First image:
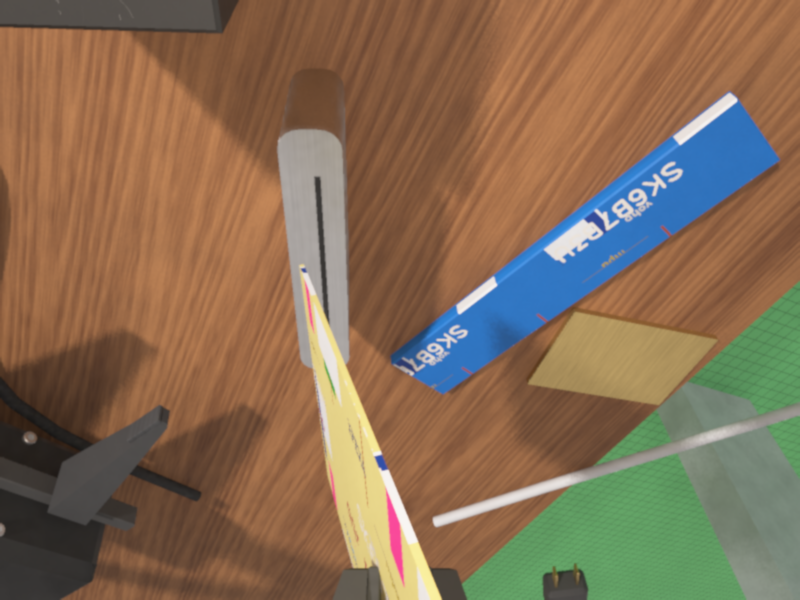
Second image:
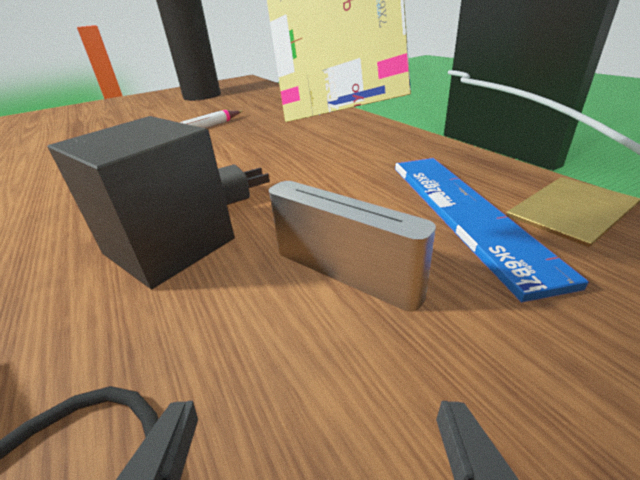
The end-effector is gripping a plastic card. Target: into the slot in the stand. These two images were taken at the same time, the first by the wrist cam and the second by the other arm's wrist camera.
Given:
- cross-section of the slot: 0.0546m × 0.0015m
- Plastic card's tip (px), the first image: (316, 379)
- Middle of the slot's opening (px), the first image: (323, 267)
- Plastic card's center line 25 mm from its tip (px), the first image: (340, 453)
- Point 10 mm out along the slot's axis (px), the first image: (321, 292)
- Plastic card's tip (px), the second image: (340, 110)
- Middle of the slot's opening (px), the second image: (343, 203)
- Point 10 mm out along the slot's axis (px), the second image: (342, 182)
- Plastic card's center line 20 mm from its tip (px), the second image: (333, 49)
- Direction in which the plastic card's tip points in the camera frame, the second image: [0.14, 0.96, 0.24]
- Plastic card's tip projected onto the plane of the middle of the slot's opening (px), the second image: (343, 203)
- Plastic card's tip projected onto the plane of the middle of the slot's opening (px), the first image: (323, 267)
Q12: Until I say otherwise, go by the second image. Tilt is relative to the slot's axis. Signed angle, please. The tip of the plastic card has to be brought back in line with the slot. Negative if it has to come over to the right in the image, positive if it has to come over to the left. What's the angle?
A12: 5°
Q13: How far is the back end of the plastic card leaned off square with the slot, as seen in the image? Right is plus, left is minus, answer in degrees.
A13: -5°
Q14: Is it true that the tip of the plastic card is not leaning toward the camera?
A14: No
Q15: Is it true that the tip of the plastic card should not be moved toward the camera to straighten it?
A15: Yes
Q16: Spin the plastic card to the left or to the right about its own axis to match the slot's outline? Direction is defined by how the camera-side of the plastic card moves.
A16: Left
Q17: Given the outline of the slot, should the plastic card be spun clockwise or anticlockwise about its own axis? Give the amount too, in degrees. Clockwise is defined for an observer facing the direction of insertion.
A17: 2° clockwise
